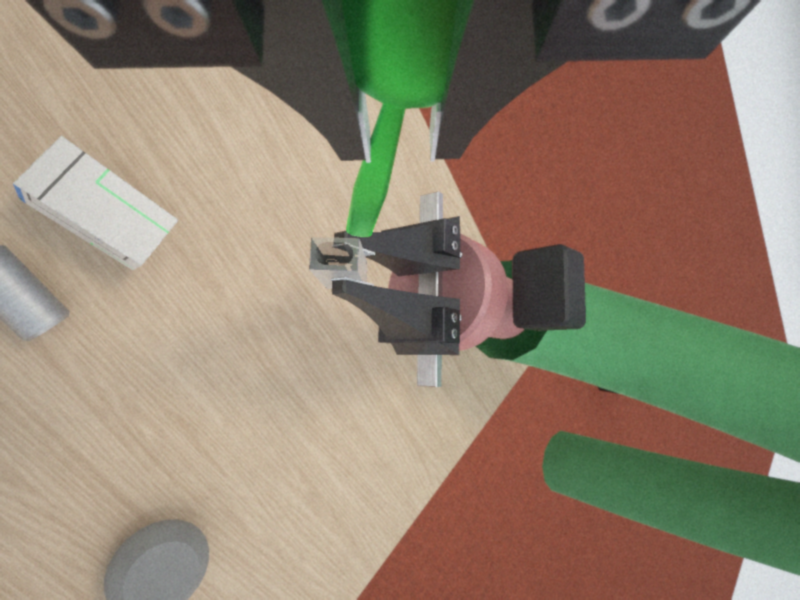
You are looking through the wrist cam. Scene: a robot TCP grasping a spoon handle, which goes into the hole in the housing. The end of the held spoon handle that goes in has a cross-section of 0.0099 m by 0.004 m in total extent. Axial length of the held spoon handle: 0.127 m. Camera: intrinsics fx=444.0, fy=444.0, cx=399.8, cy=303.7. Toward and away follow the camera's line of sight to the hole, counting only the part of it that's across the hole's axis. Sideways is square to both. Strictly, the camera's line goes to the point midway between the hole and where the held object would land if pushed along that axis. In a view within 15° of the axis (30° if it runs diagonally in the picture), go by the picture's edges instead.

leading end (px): [358, 233]
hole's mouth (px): [334, 253]
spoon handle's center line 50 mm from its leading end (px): [373, 179]
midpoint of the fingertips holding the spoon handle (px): [400, 146]
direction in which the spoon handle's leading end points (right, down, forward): [-0.17, 0.14, 0.98]
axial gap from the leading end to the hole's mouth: 6 mm
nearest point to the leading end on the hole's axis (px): [331, 249]
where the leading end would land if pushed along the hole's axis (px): [359, 238]
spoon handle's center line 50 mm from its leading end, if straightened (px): [339, 175]

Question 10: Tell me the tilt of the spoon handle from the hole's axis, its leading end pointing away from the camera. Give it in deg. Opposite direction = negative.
5

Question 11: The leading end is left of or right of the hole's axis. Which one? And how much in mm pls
right, 12 mm

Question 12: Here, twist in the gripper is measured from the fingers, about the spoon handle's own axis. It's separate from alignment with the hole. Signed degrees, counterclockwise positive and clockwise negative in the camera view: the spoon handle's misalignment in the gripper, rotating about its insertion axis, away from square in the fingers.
-8°

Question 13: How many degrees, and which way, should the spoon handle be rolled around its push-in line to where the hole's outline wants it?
5° counterclockwise.

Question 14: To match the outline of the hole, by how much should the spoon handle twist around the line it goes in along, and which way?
Anticlockwise, 5°.

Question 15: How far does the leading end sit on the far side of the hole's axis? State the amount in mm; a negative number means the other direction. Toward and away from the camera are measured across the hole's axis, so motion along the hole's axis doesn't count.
2

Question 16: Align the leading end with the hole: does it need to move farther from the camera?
no

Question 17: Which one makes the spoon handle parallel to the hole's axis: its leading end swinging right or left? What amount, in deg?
right, 9°

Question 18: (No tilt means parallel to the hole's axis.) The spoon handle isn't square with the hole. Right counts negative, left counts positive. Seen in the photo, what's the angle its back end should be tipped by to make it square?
9°
